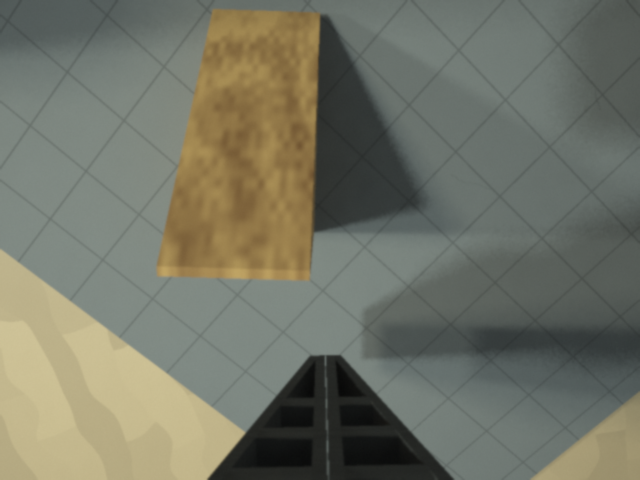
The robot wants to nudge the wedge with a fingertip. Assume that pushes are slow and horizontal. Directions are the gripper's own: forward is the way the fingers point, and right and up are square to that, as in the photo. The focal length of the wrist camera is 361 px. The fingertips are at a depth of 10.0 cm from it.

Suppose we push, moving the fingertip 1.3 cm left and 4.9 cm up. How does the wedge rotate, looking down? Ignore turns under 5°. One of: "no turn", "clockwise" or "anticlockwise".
no turn

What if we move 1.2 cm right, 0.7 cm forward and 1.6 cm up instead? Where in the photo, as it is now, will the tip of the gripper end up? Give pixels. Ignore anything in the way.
(366, 320)
